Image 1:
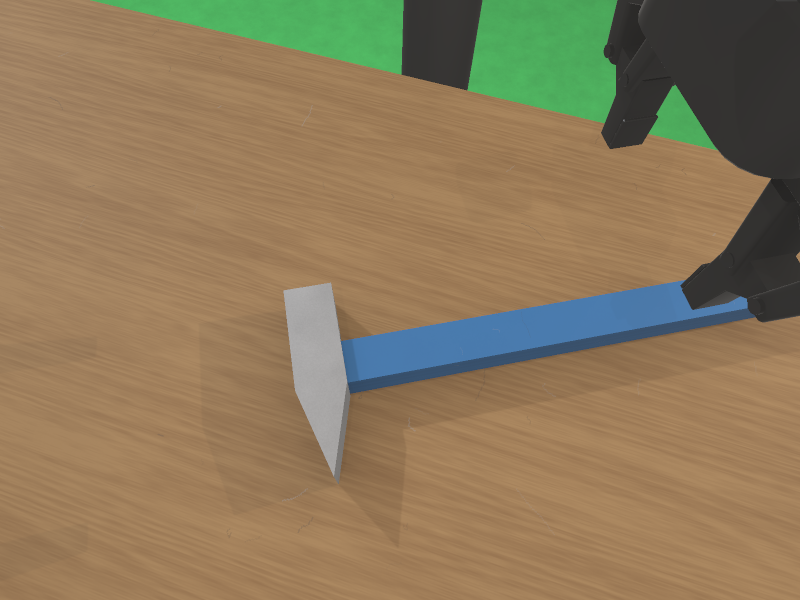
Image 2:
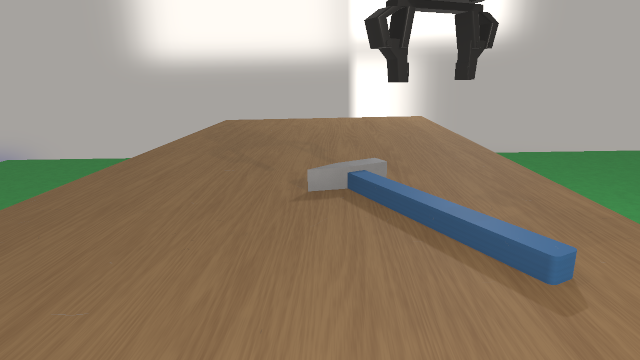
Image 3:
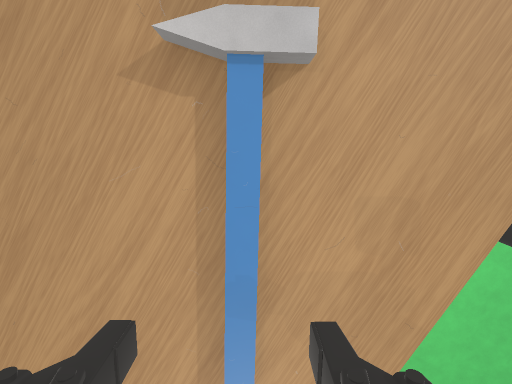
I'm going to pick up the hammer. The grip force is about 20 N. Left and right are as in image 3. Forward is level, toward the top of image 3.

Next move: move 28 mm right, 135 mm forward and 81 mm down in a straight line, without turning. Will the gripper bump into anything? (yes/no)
no
